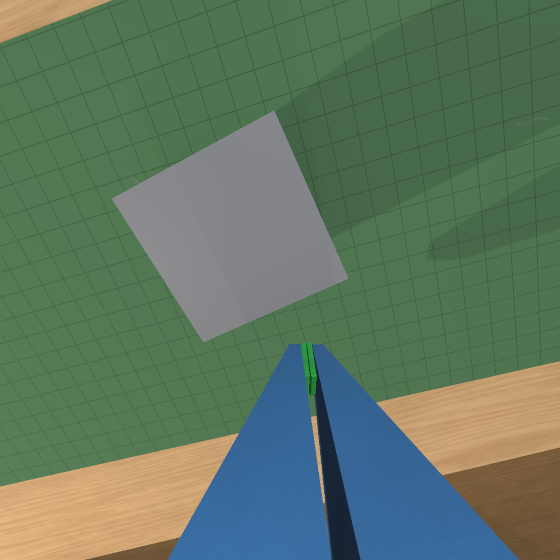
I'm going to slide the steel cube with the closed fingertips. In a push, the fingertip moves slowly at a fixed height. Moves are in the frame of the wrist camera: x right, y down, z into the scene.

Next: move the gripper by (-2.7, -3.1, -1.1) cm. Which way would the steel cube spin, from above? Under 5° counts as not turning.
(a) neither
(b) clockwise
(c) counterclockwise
b

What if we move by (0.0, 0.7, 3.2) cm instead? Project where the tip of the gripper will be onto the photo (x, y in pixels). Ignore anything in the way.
(300, 352)

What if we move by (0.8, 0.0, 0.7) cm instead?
(323, 347)

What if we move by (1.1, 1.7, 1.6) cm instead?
(327, 382)

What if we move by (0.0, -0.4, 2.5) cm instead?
(301, 330)

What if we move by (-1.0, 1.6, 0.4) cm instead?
(280, 388)
